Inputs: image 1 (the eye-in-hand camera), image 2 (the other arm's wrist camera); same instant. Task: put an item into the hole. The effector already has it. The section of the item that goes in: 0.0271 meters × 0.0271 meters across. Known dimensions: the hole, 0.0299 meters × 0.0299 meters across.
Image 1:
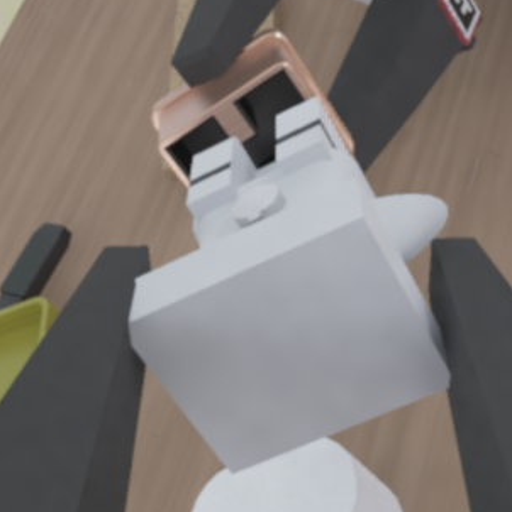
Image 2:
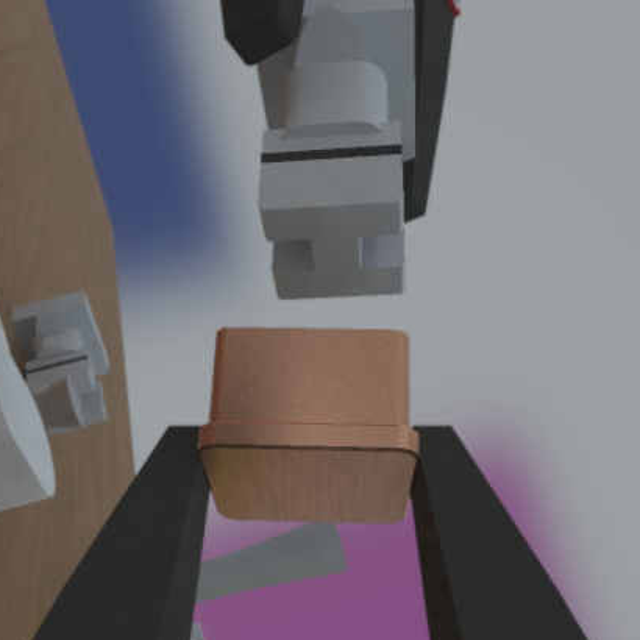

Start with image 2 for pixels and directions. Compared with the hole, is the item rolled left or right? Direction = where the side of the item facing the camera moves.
left

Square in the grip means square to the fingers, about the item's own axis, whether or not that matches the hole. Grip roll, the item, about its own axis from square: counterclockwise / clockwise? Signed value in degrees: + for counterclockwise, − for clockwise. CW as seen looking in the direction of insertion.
26

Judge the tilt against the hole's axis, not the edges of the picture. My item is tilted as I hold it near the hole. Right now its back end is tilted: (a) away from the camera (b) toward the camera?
a

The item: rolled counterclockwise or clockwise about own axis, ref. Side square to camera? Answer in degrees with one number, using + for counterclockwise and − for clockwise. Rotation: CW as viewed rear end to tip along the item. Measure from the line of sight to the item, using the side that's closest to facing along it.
-5

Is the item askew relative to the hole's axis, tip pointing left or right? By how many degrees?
0°

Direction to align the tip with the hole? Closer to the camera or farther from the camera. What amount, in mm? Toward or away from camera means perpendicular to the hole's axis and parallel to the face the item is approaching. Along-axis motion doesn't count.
5.7 mm farther

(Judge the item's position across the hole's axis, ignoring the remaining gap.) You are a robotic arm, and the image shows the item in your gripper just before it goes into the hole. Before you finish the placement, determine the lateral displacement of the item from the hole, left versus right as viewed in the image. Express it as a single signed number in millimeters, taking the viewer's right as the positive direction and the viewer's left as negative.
+3.4 mm

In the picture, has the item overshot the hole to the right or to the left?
It has overshot to the right.

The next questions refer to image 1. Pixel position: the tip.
[287, 179]

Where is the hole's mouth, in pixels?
[263, 164]

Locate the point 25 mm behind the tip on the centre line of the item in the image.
[289, 242]

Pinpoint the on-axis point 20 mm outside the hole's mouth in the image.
[272, 199]

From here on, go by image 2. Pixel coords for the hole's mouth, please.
[314, 373]

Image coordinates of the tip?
[335, 254]

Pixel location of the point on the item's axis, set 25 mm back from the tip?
[337, 165]

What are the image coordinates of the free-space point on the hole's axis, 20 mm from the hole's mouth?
[317, 285]

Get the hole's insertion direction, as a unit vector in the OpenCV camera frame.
[-0.04, 0.92, -0.38]

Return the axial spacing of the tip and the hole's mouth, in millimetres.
23.7

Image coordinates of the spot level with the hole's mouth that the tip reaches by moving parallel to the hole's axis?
[332, 359]

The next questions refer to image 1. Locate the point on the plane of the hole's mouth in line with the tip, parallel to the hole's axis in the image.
[275, 138]
